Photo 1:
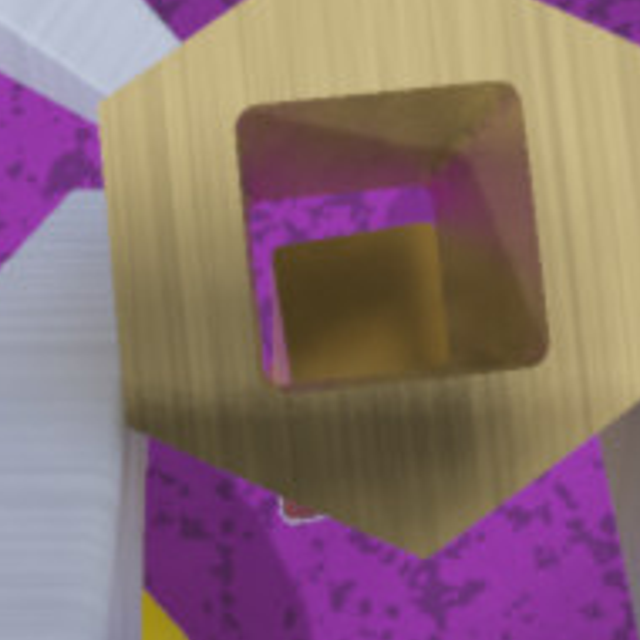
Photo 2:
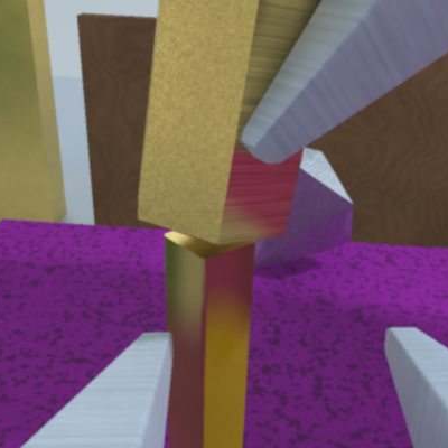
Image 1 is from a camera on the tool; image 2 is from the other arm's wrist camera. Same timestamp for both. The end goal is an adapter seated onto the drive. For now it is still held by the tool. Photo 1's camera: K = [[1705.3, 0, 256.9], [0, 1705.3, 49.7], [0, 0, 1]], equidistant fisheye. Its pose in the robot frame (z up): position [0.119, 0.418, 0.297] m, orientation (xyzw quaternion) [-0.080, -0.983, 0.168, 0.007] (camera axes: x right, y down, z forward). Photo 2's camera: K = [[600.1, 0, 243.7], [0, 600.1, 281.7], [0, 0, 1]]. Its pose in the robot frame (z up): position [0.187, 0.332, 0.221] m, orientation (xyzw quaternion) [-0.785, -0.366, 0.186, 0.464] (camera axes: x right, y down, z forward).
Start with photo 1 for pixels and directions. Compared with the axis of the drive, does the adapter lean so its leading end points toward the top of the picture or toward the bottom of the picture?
up
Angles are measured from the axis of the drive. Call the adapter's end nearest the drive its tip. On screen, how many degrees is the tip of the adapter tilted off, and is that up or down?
9°, up
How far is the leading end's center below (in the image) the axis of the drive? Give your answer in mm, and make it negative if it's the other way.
-1
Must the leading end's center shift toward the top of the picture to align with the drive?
no
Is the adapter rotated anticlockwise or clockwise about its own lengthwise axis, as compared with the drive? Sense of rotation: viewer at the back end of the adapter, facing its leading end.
clockwise
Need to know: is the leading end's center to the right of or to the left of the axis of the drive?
left
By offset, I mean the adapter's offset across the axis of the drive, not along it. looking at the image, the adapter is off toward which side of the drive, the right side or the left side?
the left side
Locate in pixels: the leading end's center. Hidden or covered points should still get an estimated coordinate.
(349, 284)
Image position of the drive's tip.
(367, 315)
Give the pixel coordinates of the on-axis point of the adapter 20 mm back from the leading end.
(363, 269)
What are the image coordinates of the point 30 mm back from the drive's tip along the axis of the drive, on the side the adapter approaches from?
(393, 220)
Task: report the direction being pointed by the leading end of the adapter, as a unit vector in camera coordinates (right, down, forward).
[0.01, 0.18, 0.98]
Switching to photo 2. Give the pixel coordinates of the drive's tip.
(209, 237)
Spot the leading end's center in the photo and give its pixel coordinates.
(208, 214)
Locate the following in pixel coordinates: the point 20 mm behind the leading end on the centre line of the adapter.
(227, 100)
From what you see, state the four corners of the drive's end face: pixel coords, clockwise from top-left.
(162, 234), (214, 218), (257, 241), (204, 260)
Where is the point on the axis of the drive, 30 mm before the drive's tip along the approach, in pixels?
(213, 70)
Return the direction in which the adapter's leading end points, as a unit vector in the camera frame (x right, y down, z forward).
[-0.17, 0.89, 0.42]
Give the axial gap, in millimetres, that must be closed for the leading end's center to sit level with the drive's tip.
6 mm
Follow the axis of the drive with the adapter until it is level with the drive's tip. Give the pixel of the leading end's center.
(208, 242)
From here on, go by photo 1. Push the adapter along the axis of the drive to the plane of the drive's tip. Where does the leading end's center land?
(346, 299)
